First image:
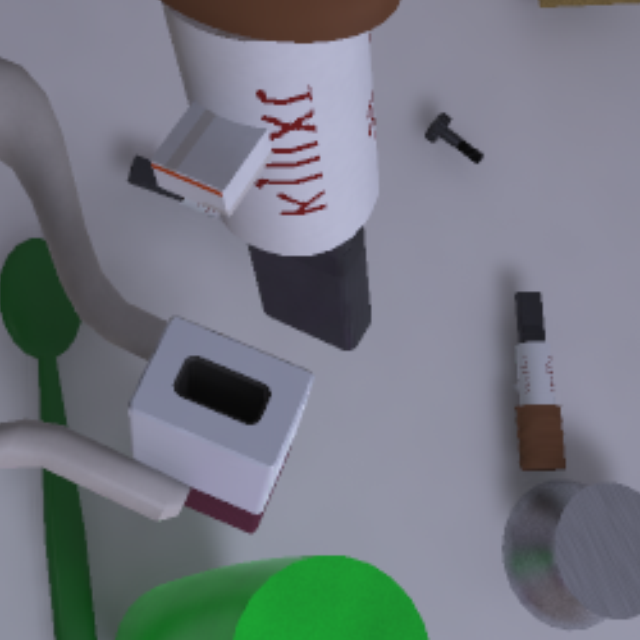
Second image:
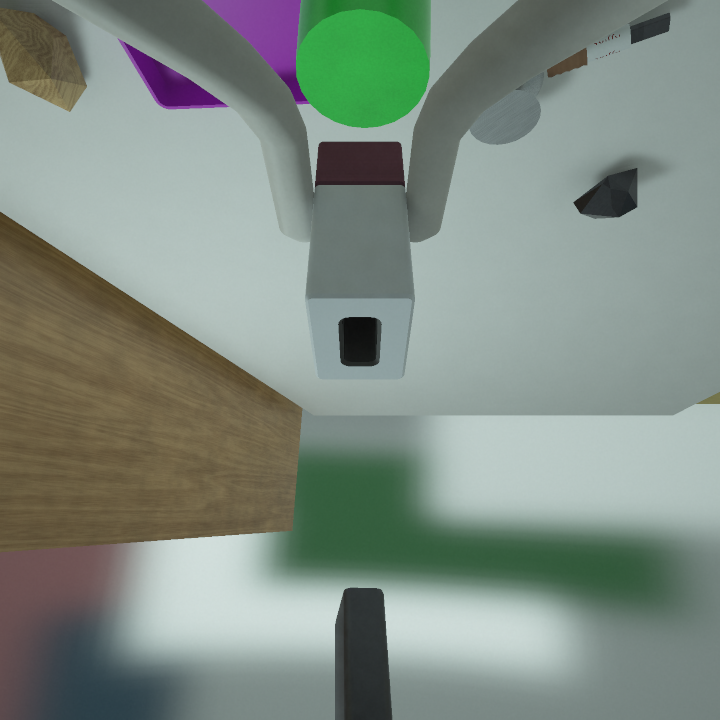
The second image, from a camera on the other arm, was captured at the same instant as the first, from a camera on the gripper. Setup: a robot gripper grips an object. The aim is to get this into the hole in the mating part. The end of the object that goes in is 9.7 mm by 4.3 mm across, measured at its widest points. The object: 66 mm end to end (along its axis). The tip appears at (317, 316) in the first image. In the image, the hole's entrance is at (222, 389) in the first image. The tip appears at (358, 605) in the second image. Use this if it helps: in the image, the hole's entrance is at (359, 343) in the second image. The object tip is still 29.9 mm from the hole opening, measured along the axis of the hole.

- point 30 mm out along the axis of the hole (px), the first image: (237, 281)
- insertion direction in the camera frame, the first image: [-0.07, 0.40, 0.92]
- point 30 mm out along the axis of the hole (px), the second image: (359, 595)
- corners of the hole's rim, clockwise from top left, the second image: (341, 319), (378, 319), (375, 364), (344, 364)
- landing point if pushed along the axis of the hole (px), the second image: (358, 376)
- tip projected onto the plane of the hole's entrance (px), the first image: (285, 418)

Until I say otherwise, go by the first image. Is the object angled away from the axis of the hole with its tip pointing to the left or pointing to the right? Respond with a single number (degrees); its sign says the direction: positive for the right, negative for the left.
13

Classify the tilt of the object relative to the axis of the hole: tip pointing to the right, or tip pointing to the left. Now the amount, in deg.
13 deg right

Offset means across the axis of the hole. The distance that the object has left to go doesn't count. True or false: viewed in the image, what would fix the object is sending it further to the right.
False

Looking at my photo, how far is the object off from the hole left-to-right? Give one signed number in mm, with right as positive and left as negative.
+7.8 mm

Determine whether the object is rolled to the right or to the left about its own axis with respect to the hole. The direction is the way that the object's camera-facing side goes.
left

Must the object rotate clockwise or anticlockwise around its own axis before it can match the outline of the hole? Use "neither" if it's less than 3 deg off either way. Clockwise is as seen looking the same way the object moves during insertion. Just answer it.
anticlockwise

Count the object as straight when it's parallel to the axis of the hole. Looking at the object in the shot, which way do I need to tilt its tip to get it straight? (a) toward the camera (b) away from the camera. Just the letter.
b

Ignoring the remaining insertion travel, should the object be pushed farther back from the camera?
Yes.

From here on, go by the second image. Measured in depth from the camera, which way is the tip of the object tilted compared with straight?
Away from the camera
